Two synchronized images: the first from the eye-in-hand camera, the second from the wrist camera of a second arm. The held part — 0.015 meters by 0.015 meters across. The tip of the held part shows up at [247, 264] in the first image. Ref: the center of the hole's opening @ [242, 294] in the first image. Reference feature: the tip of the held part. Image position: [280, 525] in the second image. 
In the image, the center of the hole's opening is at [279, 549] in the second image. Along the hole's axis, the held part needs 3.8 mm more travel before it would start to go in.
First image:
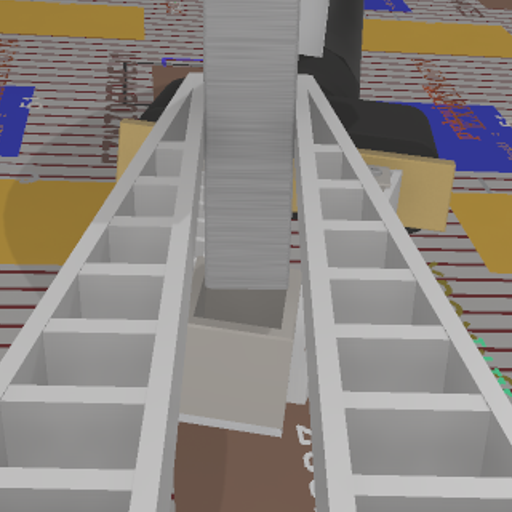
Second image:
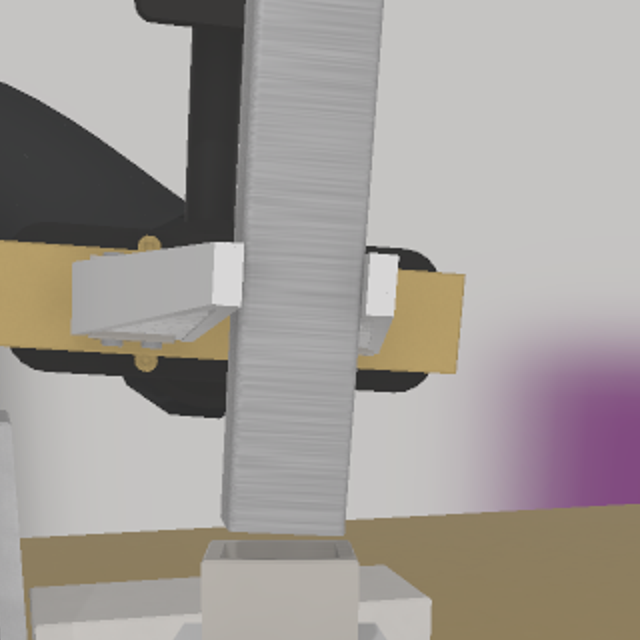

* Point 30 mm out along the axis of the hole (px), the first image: [255, 153]
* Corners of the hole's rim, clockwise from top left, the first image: [207, 263], [289, 274], [281, 329], [193, 316]
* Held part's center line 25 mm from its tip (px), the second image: [292, 330]
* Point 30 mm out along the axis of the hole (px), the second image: [279, 321]
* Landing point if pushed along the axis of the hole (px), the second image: [280, 554]
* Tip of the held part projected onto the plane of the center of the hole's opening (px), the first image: [245, 280]

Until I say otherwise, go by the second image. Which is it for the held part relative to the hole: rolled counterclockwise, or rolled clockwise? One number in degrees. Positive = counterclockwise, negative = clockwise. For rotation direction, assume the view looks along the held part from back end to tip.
7

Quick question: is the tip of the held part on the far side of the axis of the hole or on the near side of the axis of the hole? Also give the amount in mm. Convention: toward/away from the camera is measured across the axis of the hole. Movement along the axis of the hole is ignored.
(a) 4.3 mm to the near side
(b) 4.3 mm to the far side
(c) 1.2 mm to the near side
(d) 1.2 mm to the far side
a

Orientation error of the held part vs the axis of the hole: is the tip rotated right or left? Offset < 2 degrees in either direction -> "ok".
Left

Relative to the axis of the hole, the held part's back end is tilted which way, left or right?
Right

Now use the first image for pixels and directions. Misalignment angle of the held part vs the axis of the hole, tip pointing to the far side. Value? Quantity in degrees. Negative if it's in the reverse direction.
-1
